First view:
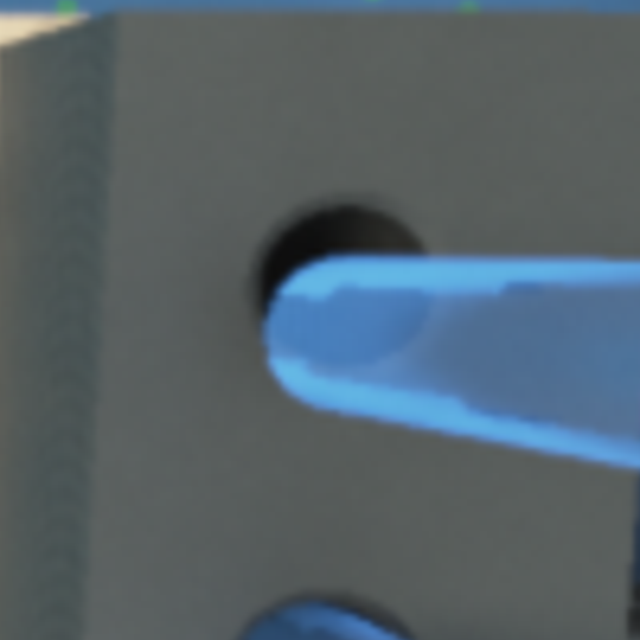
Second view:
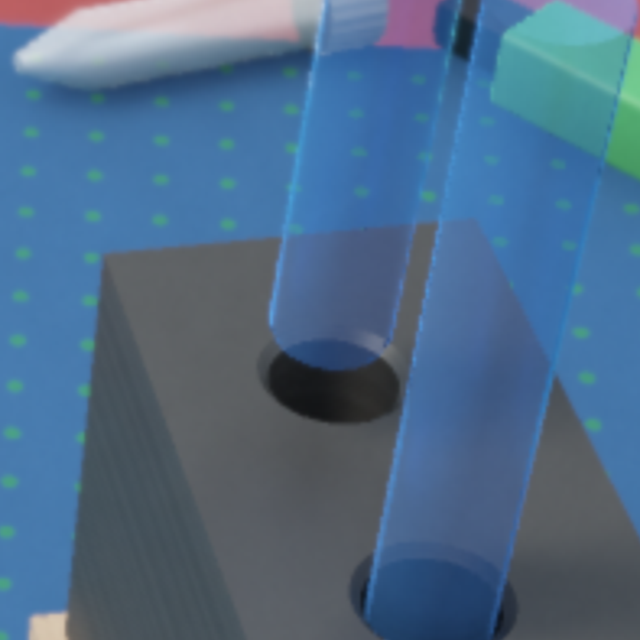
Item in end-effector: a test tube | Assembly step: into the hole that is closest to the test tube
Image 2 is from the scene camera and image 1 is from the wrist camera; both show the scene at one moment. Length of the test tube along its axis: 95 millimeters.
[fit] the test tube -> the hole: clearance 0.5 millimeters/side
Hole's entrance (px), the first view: [350, 287]
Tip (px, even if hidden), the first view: [342, 333]
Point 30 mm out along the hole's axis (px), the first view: [532, 309]
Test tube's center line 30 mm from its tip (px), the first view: [548, 354]
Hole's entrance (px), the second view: [334, 373]
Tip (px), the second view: [328, 335]
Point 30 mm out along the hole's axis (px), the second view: [389, 58]
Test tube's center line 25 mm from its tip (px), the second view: [380, 61]
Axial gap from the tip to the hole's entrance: 6 mm
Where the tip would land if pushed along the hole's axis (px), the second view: [318, 397]
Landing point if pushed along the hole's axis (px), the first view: [311, 328]
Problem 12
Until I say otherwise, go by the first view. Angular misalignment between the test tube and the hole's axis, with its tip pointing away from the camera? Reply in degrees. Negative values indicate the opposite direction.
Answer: -1
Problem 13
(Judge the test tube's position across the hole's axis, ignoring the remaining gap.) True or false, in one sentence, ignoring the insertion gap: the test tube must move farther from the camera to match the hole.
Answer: True, it must move farther from the camera.
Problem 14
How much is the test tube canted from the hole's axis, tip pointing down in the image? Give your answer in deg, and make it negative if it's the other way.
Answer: 1
